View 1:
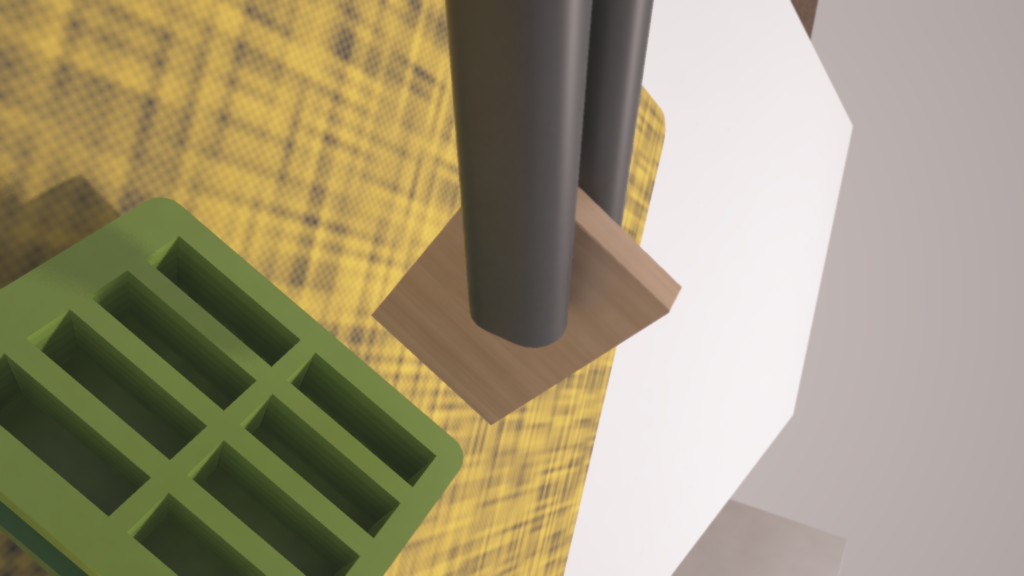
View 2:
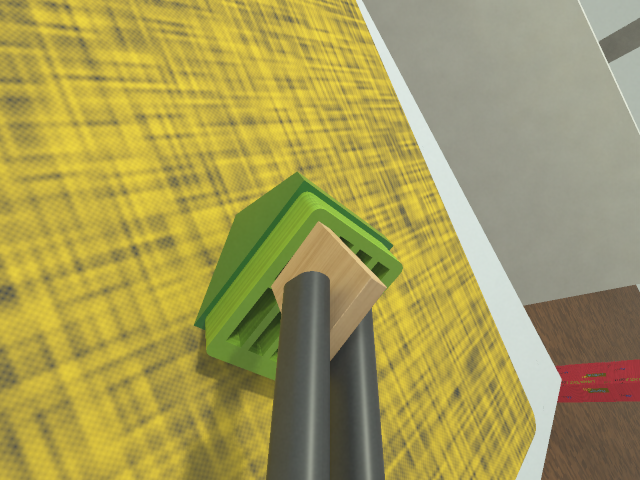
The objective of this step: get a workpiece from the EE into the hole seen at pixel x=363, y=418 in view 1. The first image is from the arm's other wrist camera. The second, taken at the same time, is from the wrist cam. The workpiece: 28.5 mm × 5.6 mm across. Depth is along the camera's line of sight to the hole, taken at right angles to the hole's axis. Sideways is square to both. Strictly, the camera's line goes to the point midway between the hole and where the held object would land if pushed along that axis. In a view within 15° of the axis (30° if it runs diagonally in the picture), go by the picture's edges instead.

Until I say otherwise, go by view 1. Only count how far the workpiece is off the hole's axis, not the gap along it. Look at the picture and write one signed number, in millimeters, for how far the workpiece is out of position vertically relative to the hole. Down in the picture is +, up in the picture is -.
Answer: -6 mm
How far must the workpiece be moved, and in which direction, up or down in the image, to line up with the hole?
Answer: 6 mm down
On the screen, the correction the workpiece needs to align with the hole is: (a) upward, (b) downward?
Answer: (b) downward
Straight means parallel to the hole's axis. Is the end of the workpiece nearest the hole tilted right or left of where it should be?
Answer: left
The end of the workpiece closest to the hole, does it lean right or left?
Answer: It leans left.
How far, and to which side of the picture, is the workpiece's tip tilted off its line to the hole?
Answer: 6° to the left
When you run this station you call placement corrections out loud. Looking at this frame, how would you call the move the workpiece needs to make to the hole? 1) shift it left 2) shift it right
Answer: 1
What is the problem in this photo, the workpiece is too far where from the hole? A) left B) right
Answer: B
